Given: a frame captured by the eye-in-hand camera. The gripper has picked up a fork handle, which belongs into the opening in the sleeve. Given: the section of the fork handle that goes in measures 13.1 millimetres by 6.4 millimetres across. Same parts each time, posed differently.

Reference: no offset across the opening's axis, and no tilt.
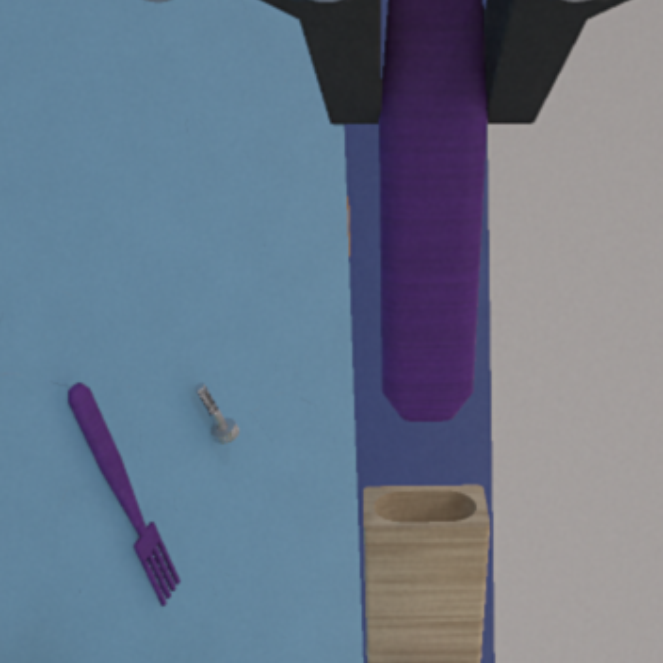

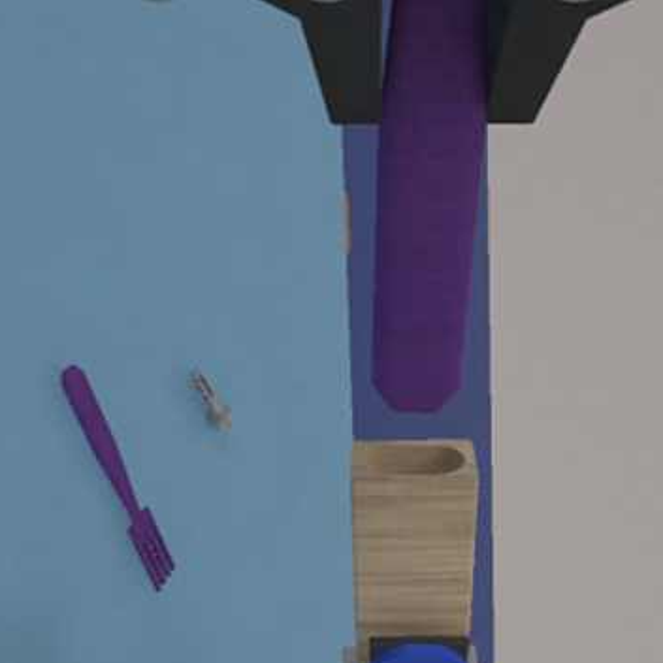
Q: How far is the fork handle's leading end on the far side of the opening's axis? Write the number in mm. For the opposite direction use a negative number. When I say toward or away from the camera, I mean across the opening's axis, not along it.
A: +1.2

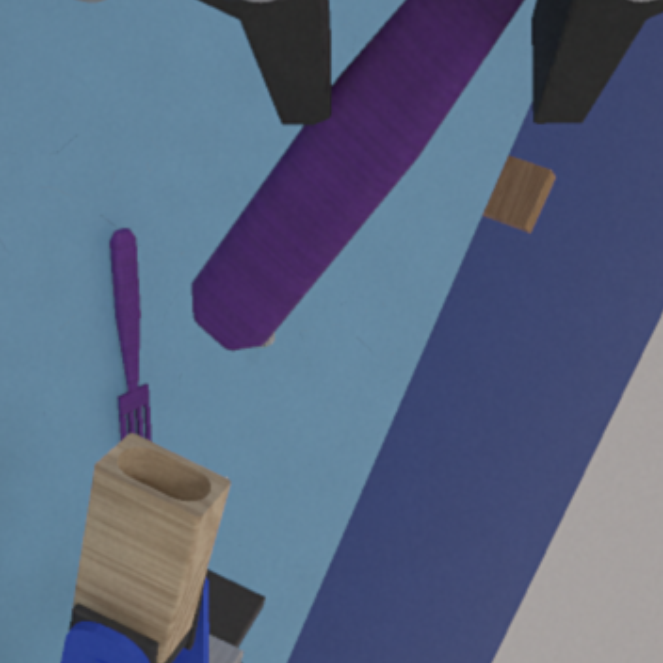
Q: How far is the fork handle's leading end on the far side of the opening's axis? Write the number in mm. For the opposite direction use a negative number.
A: +0.4

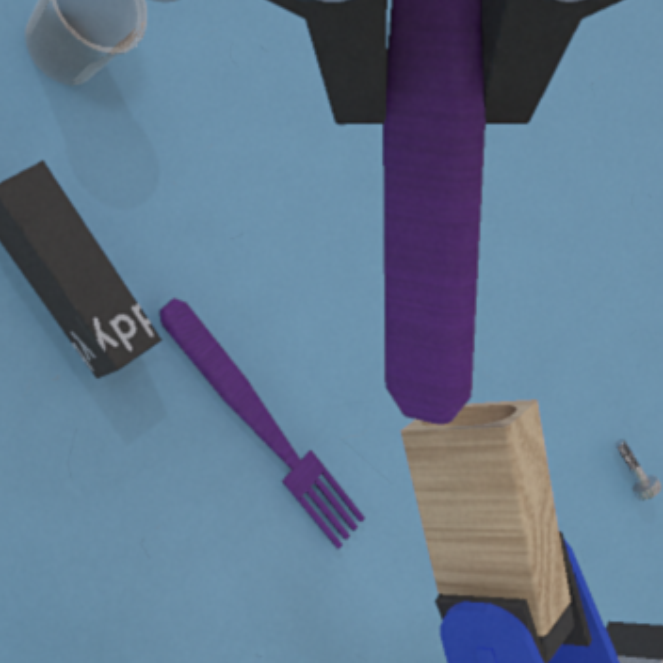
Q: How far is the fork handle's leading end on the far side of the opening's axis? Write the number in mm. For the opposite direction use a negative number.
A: -11.2

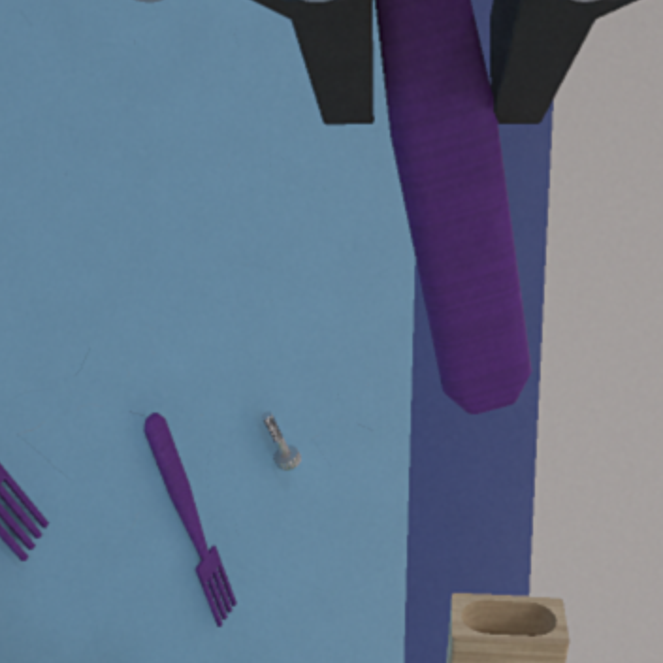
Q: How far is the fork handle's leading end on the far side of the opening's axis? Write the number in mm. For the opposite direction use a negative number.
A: +3.0

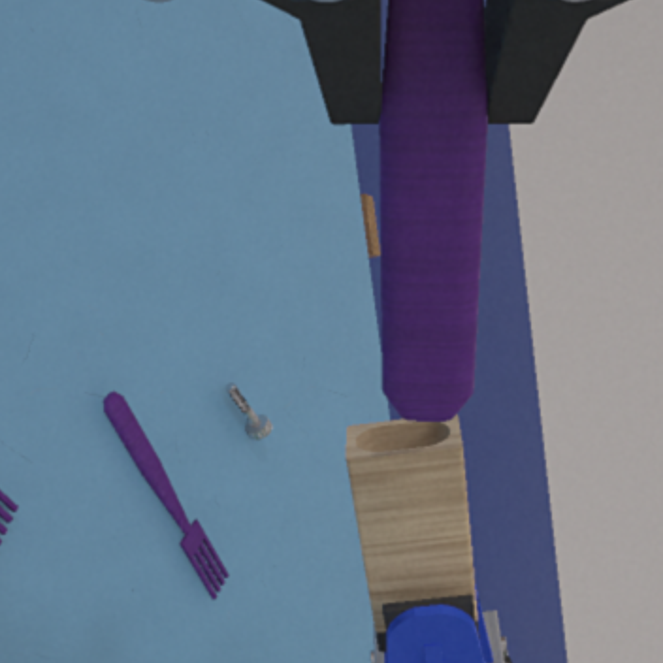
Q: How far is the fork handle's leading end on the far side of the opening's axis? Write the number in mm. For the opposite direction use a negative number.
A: -16.1

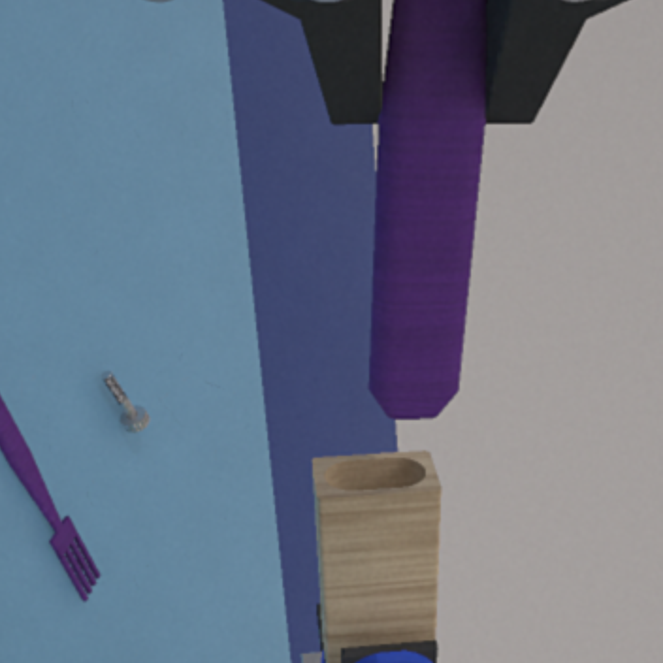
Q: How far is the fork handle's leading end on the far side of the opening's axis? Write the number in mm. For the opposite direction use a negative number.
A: -2.9

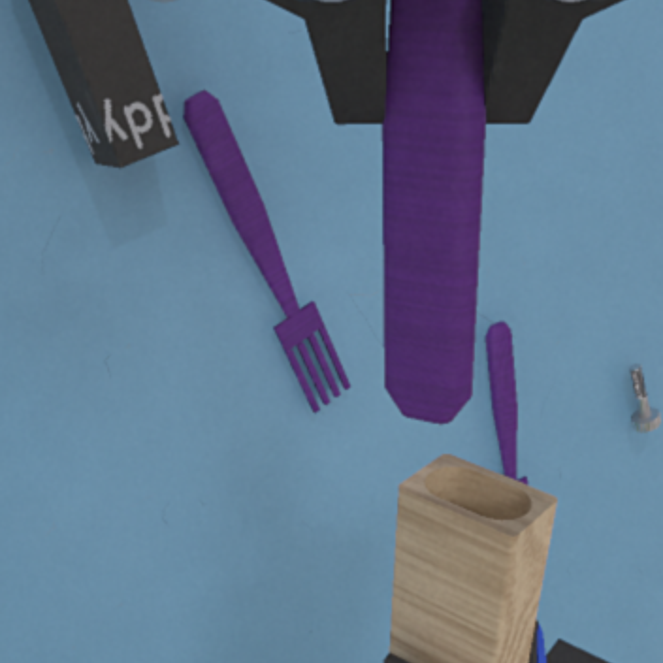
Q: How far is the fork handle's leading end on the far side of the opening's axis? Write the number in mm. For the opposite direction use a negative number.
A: +11.9
